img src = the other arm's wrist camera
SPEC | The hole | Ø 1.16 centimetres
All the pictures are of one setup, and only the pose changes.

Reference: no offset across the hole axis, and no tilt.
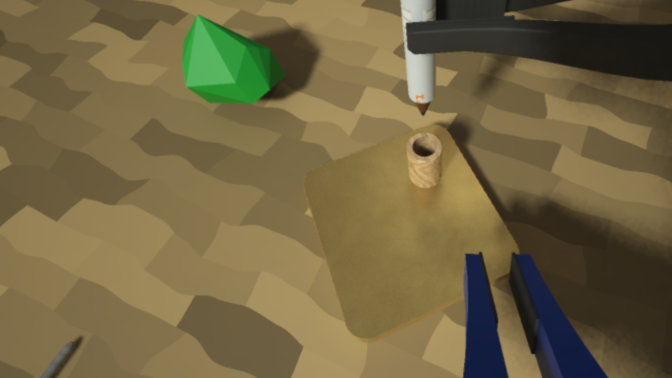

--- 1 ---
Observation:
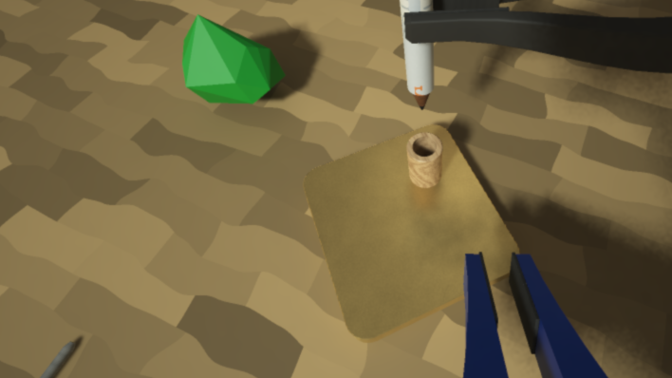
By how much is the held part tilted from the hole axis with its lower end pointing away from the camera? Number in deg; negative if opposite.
-3
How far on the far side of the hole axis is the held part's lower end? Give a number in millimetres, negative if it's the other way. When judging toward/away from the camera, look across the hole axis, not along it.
3.5
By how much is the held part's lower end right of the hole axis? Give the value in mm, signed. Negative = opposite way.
-0.3
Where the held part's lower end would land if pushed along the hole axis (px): [423, 140]
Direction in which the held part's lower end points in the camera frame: [0.04, 0.62, 0.79]
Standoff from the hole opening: 23.4 mm

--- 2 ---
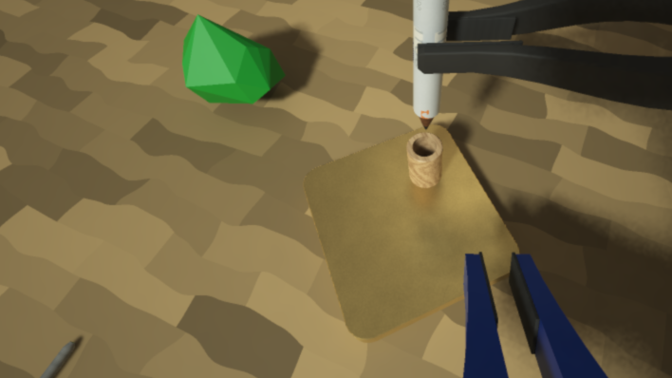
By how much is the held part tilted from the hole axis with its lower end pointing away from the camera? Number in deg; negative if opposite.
0
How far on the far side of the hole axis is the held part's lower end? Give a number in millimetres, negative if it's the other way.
-2.8
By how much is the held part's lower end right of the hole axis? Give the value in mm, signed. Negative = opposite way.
0.9
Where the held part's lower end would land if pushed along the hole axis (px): [426, 151]
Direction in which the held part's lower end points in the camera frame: [-0.01, 0.57, 0.82]
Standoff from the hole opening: 17.9 mm
